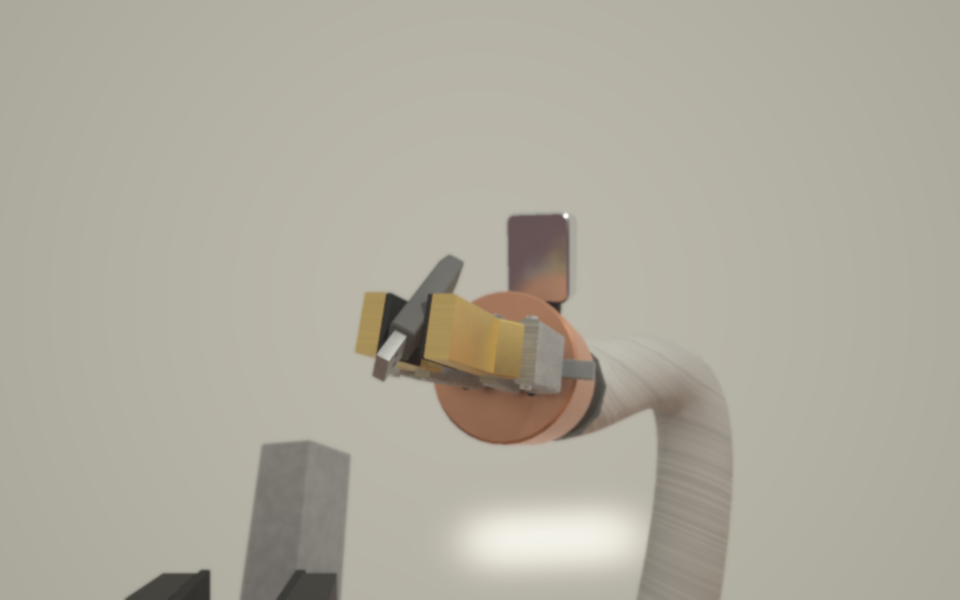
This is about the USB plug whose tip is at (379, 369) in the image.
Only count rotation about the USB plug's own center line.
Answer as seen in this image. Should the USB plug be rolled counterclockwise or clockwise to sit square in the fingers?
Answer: counterclockwise
